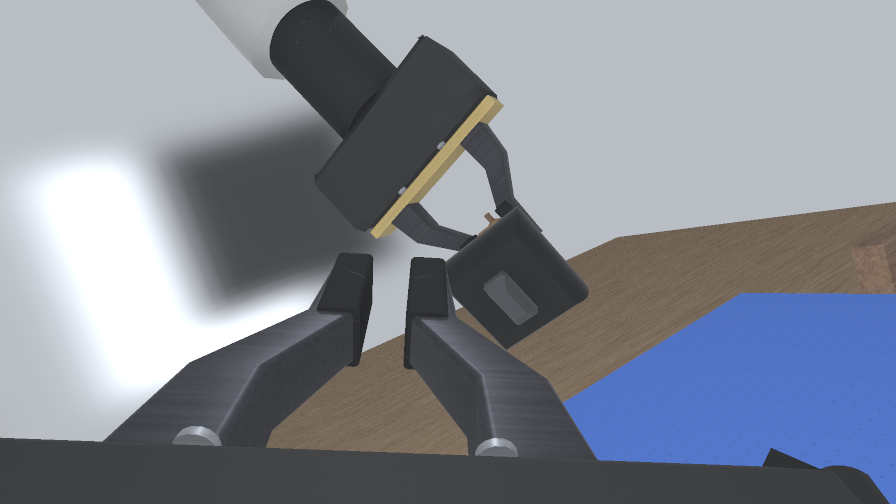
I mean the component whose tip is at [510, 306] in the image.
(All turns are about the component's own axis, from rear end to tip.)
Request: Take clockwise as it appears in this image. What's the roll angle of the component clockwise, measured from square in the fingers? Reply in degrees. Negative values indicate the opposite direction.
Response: 7
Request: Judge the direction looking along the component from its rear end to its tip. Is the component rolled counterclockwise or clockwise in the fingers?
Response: Counterclockwise
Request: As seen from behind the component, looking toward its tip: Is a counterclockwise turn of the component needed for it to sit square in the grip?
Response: No
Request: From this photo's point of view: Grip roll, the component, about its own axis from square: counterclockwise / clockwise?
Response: Clockwise
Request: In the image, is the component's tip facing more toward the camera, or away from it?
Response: Toward
